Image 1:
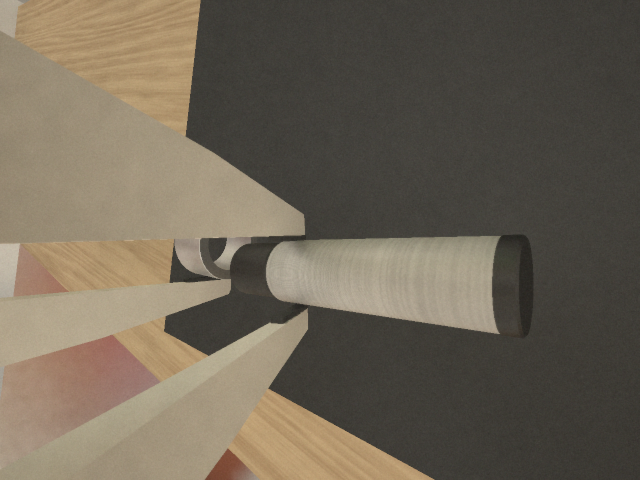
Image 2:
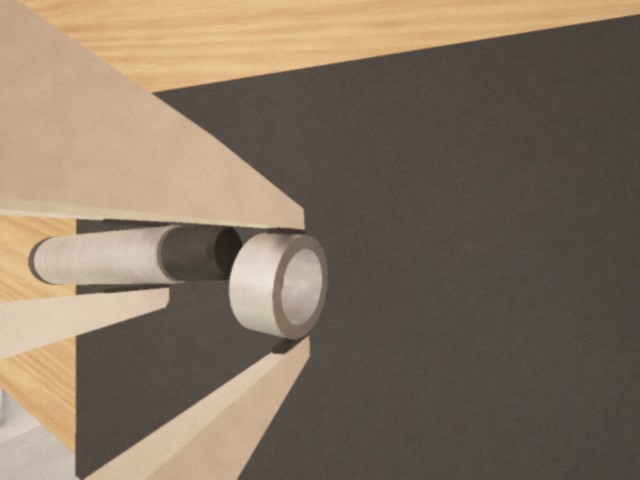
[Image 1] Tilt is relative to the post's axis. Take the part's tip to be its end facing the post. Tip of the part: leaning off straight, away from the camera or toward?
Away
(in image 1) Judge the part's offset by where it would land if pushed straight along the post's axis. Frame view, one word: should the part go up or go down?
down
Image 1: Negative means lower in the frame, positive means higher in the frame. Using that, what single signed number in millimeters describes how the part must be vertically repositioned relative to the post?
-12.0 mm
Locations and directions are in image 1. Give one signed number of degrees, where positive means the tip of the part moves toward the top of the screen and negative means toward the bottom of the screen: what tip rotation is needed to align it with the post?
6
